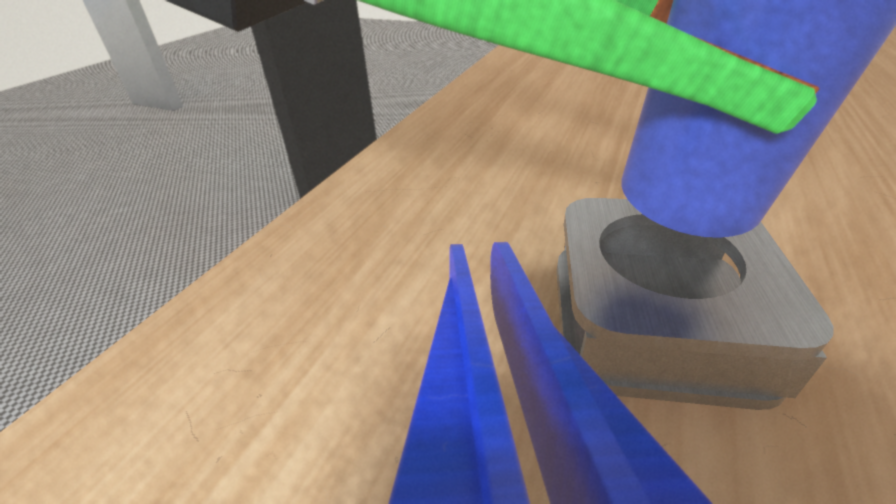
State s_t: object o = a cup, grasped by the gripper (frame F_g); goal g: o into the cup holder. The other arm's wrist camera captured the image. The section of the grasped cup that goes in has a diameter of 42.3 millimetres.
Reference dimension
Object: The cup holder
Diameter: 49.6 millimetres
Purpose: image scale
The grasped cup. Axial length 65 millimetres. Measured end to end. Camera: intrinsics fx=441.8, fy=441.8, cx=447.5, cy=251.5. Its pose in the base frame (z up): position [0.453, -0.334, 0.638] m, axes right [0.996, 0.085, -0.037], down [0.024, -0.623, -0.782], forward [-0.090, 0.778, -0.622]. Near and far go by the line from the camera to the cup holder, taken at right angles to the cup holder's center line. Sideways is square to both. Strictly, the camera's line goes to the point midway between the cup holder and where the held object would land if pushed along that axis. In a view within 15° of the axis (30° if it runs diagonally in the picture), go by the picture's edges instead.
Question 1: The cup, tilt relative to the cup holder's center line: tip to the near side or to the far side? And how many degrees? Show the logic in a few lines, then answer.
If it were straight, the cup would be seen about 62° from end-on
It's seen about 57° from end-on
Its top leans 62 - 57 = 5° to the near side, so its tip points to the far side
=> Far side, 5°
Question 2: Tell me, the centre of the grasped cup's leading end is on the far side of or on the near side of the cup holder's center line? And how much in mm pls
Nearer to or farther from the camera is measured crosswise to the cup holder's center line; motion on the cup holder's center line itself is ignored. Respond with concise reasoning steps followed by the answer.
Tip at (689, 192), cup holder at (669, 251)
Gap along the axis ≈ 27.9 mm
Pushed straight in, it lands at (666, 259)
Its miss has a component of 8.6 px to the near side
Scale that way ≈ 1.61 px/mm
Offset = 8.6 / 1.61 = 5.3 mm
=> Near side, 5.3 mm
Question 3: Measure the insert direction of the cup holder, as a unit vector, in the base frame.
[0.00, 0.00, -1.00]
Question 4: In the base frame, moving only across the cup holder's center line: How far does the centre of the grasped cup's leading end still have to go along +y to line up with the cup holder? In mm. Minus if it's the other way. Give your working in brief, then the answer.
Move right ≈ 0.0 mm, along [0.90, -0.45, 0.00]
Move to the far side ≈ 5.4 mm, along [0.45, 0.90, 0.00]
y: 0.0 × -0.45 + 5.4 × 0.9 = 4.9 mm
=> 4.9
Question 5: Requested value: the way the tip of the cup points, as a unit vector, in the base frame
[-0.03, 0.11, -0.99]
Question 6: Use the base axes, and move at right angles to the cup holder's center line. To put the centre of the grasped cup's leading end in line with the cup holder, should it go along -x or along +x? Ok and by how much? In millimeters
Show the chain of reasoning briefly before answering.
Move right ≈ 0.0 mm, along [0.90, -0.45, 0.00]
Move to the far side ≈ 5.4 mm, along [0.45, 0.90, 0.00]
x: 0.0 × 0.9 + 5.4 × 0.45 = 2.4 mm
=> +x, 2.4 mm
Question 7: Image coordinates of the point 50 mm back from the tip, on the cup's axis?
(768, 25)
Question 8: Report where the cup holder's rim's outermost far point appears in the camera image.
(681, 217)
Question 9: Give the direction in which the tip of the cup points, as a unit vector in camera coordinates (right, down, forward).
[0.01, 0.71, 0.71]
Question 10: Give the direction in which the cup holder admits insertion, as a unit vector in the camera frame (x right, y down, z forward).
[0.04, 0.78, 0.62]
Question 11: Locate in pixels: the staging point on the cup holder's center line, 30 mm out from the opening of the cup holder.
(694, 179)
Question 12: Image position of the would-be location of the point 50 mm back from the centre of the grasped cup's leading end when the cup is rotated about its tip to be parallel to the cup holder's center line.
(750, 18)
